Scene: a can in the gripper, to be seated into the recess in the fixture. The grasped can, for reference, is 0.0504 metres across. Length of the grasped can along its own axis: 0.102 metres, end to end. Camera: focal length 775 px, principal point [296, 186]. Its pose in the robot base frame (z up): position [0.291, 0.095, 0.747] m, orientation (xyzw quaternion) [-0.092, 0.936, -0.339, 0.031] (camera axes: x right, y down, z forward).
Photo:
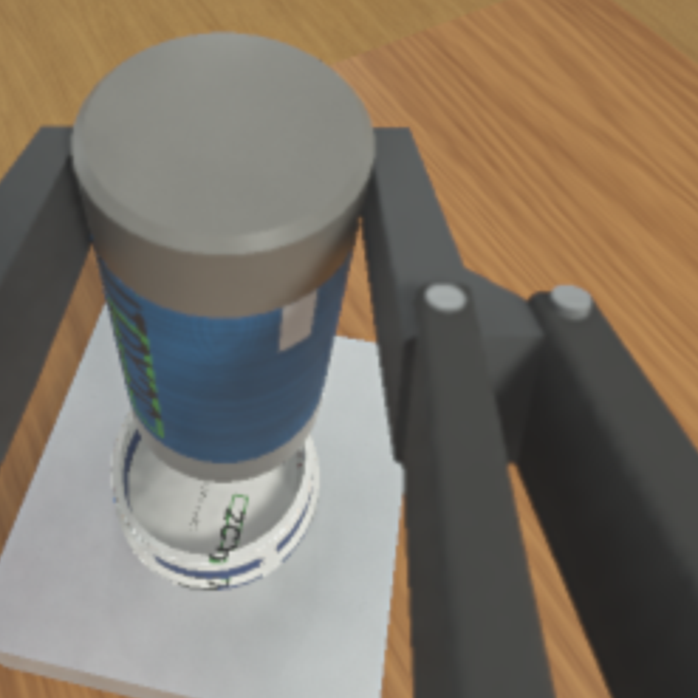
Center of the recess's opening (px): [213, 455]
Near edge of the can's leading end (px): [243, 475]
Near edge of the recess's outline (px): [229, 551]
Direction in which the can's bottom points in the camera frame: [-0.07, 0.64, 0.77]
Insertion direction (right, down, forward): [0.00, 0.64, 0.77]
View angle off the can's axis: 25°
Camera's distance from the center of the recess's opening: 24.6 cm
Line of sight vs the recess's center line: 21°
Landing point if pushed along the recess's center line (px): [234, 441]
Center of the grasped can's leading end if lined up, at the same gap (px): [202, 404]
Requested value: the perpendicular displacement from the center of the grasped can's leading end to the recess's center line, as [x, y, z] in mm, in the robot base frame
[5.3, 5.2, 0.0]
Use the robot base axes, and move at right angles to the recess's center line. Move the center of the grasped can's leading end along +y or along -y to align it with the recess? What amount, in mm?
5.2 mm +y
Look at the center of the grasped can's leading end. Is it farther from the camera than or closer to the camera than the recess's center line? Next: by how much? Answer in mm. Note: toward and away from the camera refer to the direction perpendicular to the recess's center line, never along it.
2.6 mm farther
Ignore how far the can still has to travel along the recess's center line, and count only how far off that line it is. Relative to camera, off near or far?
Far
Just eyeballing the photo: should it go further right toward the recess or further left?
It should go further left.
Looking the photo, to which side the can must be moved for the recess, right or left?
Left
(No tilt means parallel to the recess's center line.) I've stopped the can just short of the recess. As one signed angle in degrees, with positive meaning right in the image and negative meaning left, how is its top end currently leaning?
3°
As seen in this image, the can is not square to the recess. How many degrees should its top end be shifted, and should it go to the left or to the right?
3 degrees, to the left
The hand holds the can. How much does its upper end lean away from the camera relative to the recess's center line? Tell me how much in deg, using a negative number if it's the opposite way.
-1
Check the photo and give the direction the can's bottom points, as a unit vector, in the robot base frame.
[0.06, 0.01, -1.00]
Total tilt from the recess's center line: 4°
